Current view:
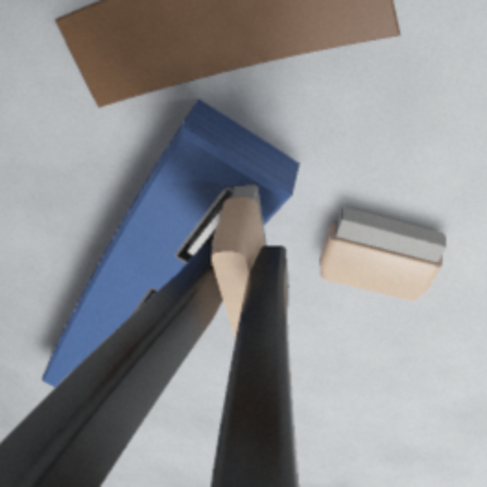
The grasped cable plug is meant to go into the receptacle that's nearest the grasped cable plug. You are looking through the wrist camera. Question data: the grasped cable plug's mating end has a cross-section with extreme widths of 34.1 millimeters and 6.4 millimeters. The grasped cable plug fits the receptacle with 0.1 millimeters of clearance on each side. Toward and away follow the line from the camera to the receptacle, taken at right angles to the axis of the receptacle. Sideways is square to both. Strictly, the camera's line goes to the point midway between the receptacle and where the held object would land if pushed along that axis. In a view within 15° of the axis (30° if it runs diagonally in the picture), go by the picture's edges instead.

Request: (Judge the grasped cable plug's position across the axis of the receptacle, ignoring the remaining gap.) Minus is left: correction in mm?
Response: -13 mm

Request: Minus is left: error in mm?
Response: 13 mm

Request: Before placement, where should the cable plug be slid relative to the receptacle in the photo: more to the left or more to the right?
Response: It should be slid more to the left.

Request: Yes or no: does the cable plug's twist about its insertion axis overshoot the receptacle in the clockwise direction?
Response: No
